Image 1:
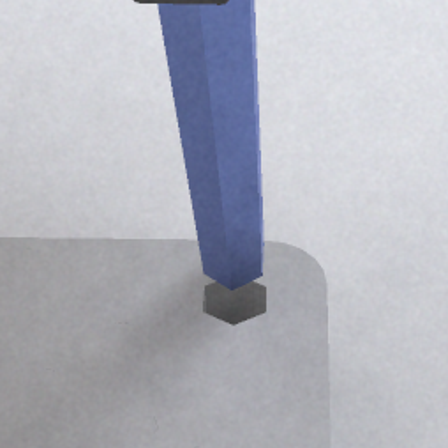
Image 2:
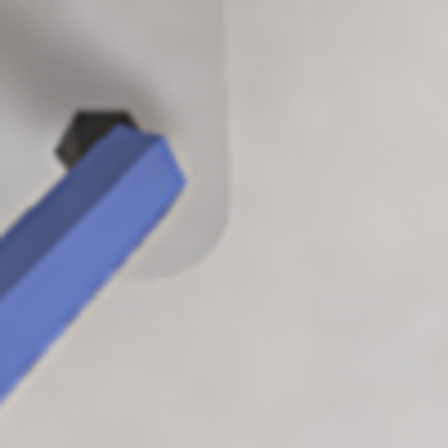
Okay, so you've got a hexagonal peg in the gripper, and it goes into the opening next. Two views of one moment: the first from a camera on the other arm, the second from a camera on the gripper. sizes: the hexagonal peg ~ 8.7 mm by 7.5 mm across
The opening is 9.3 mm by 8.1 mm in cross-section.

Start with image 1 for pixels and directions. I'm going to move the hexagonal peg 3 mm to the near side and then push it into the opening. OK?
Not yet. Tilt the hexagonal peg's rear end 24° to the far side, pivoting on its leading end. Then make that move, and guide it straight in.
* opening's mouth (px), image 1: (234, 299)
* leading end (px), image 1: (234, 259)
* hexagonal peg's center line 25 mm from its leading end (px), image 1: (224, 168)
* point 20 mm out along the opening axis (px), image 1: (230, 176)
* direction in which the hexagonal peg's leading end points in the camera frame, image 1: [0.01, 0.34, 0.94]
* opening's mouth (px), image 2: (104, 153)
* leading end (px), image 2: (140, 171)
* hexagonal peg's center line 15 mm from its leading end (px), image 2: (75, 239)
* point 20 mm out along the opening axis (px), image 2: (114, 254)
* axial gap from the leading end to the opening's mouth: 4 mm
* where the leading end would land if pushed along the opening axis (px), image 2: (137, 152)
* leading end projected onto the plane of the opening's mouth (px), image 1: (234, 282)
